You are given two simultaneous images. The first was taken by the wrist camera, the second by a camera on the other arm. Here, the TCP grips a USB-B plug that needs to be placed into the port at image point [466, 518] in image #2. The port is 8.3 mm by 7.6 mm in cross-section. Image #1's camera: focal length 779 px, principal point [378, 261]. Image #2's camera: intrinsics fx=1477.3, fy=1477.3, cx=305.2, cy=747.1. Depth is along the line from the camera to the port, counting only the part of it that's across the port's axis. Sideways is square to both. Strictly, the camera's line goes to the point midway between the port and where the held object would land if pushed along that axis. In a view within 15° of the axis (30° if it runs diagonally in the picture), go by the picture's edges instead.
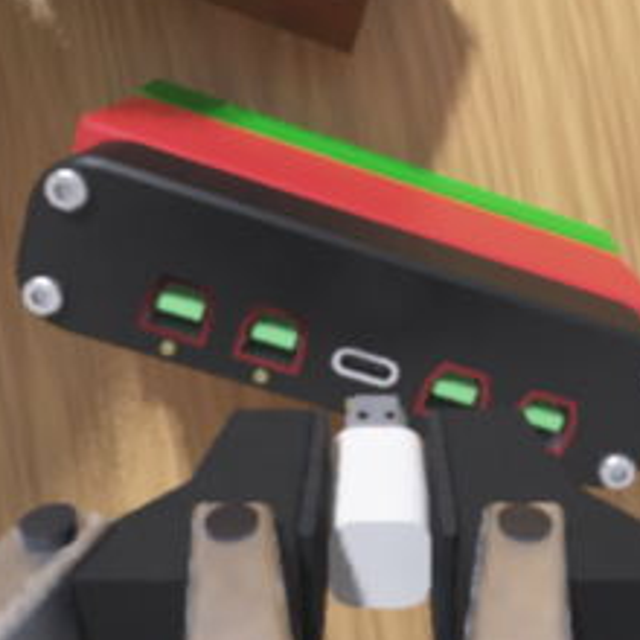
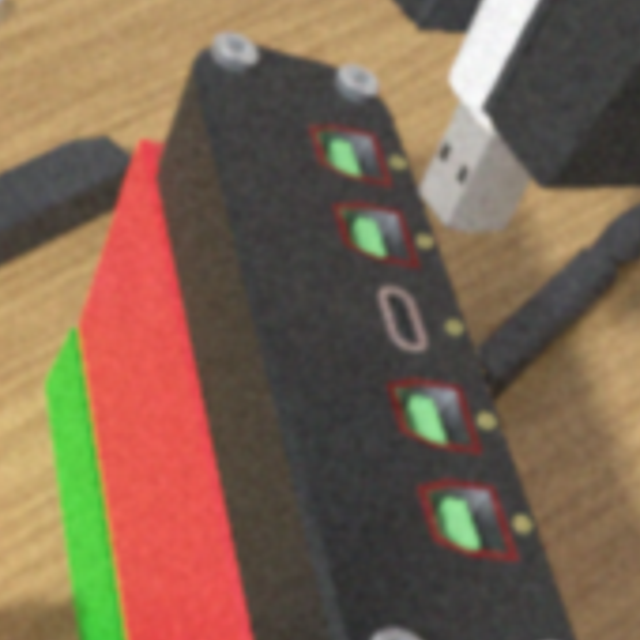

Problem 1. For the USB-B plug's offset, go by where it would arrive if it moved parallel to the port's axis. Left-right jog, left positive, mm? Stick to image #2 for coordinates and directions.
-17.3 mm
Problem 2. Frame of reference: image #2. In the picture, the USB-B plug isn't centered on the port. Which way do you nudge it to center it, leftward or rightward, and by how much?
Rightward, 17.3 mm
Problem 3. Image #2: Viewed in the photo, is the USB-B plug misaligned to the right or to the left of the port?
Left
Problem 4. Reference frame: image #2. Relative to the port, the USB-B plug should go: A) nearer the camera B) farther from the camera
A
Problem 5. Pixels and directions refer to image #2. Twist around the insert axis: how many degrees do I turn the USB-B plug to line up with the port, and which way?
19°, clockwise
